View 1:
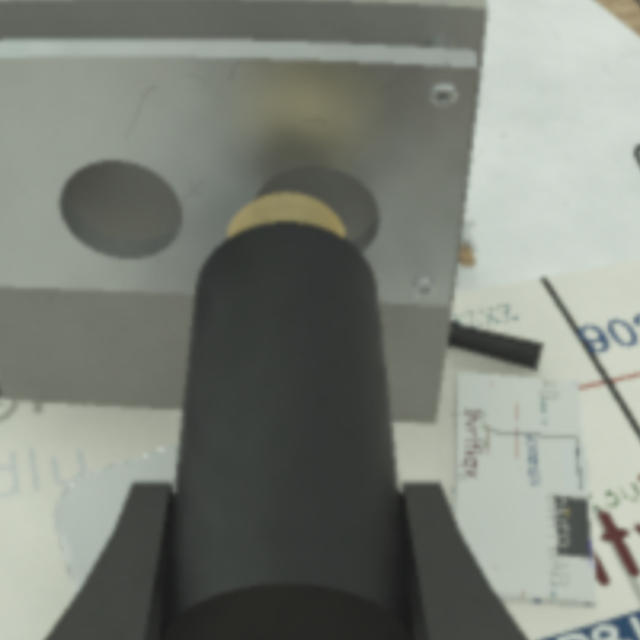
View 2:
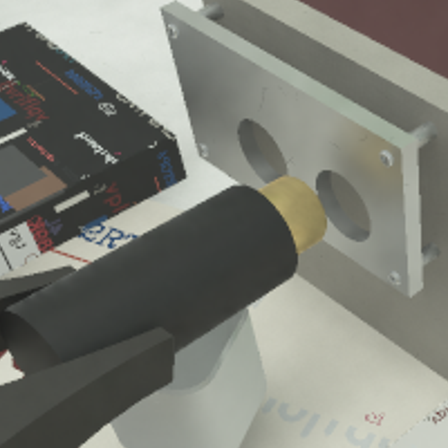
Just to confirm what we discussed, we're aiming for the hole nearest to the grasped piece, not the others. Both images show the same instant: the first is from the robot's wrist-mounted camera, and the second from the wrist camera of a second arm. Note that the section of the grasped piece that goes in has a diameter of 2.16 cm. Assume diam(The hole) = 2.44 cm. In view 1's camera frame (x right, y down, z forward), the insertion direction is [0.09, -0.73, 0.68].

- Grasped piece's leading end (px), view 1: [286, 241]
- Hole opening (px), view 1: [315, 218]
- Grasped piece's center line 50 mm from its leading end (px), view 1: [286, 434]
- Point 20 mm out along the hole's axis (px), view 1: [309, 288]
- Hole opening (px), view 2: [343, 206]
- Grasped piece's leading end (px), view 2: [301, 208]
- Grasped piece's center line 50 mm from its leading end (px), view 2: [169, 288]
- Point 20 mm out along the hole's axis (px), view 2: [293, 239]
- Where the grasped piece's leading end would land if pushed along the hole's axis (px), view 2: [331, 189]
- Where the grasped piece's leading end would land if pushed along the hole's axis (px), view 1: [291, 201]
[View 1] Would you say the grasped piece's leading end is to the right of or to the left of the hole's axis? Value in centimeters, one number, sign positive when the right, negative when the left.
-0.50
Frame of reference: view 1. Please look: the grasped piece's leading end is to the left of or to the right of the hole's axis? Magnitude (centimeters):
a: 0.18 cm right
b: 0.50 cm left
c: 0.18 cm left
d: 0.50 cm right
b
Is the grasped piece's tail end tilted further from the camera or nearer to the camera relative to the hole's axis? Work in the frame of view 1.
Nearer
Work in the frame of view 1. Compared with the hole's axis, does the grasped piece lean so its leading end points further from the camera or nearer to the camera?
Further
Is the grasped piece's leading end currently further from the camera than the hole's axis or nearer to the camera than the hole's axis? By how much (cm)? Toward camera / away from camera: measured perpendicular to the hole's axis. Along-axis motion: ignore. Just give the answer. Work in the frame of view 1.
Nearer, 0.34 cm
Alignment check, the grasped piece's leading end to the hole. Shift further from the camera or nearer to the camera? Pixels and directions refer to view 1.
Further
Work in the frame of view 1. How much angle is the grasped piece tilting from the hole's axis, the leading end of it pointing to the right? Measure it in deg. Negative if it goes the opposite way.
-4
